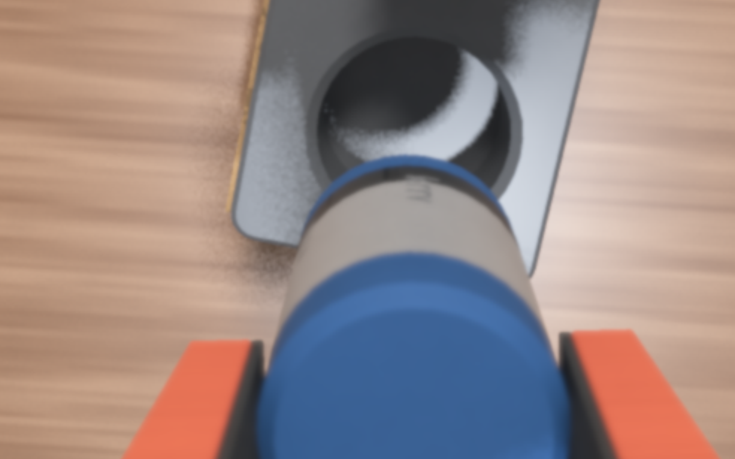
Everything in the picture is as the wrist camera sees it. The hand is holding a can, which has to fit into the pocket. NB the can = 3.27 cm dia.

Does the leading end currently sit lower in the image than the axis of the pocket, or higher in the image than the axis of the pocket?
lower
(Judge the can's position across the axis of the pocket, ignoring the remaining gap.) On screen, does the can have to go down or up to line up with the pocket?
Up
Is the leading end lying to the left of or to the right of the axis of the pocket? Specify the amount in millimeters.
2 mm left
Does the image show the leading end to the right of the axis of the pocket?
no
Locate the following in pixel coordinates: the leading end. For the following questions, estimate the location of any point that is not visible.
[407, 256]
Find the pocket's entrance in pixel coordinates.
[414, 135]
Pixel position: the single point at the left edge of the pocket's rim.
[316, 135]
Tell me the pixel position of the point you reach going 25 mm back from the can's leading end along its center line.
[409, 323]
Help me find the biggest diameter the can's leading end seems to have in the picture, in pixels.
190
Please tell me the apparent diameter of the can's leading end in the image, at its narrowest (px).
180
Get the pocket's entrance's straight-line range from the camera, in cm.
20.5 cm
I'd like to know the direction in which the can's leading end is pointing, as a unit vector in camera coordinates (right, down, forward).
[0.01, -0.18, 0.98]
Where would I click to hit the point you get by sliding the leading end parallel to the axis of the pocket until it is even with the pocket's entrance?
[405, 182]
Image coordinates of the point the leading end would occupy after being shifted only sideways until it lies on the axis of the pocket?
[418, 198]
